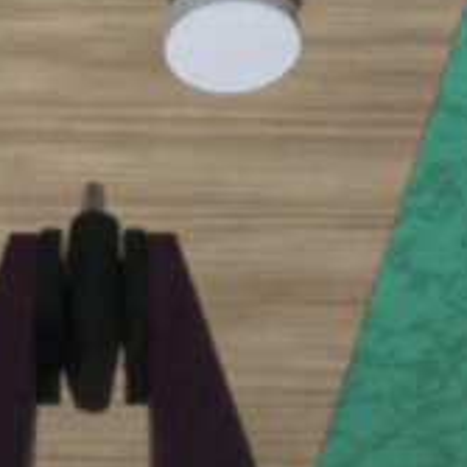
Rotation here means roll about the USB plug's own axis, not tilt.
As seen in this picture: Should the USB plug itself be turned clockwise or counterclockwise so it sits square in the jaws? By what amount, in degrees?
9° counterclockwise

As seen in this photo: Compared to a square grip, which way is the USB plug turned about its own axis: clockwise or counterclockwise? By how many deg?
9° clockwise

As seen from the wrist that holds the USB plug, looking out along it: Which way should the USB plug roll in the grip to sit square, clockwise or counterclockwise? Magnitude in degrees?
9° counterclockwise
